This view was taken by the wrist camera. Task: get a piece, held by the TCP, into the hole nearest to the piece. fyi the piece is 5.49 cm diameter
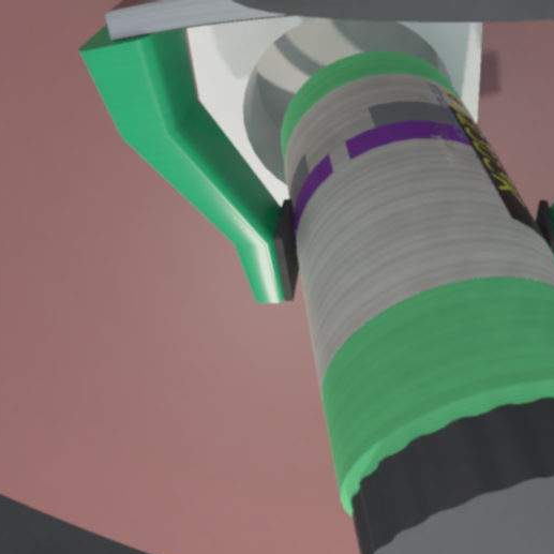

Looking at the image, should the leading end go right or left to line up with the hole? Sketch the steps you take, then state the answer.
Leading end at x=372, y=129, hole at x=349, y=113
Gap along the axis ≈ 5.0 mm
Pushed straight in, it lands at x=371, y=123
Its miss has a component of 21.5 px right
Scale that way ≈ 3.29 px/mm
Offset = 21.5 / 3.29 = 6.5 mm
Answer: left

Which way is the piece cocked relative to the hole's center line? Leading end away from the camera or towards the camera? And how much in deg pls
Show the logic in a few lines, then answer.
Leading end at x=372, y=129
50 mm back along its center line: x=410, y=234
If it were straight, that would be at x=381, y=213
The difference has a component of 24.4 px away from the camera
At about 3.5 px/mm, that's 24.4 / 3.5 = 7.0 mm
Its rear end leans asin(7.0 / 50) = 8° that way, so its leading end points towards the camera
Answer: 8° towards

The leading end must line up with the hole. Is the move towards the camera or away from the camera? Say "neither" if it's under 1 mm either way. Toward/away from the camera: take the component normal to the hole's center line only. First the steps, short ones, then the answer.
Leading end at x=372, y=129, hole at x=349, y=113
Gap along the axis ≈ 5.0 mm
Pushed straight in, it lands at x=371, y=123
Its miss has a component of 12.0 px away from the camera
Scale that way ≈ 2.92 px/mm
Offset = 12.0 / 2.92 = 4.1 mm
Answer: towards

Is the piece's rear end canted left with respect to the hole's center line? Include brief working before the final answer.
Leading end at x=372, y=129
50 mm back along its center line: x=410, y=234
If it were straight, that would be at x=381, y=213
The difference has a component of 27.8 px right
At about 4.23 px/mm, that's 27.8 / 4.23 = 6.6 mm
Its rear end leans asin(6.6 / 50) = 8° that way, so its leading end points left
Answer: no

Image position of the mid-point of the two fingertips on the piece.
x=415, y=279

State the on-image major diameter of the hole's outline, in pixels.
212

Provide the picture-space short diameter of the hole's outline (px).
188

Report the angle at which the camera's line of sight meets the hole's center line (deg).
22

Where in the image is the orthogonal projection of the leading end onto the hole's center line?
x=349, y=119
